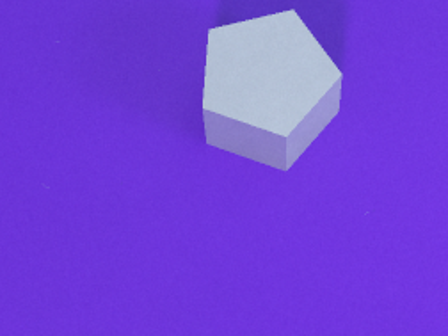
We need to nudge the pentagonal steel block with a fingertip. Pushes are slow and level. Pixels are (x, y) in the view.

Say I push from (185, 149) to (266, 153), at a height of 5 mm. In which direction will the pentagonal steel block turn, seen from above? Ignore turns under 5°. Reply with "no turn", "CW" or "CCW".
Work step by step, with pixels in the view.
In the view, it goes mostly right.
The center of mass is at (267, 90). Projected to the push's height, it's at (267, 104).
The push's line passes below the center of mass.
Pushing right, below the center of mass, turns it counterclockwise.
Answer: CCW
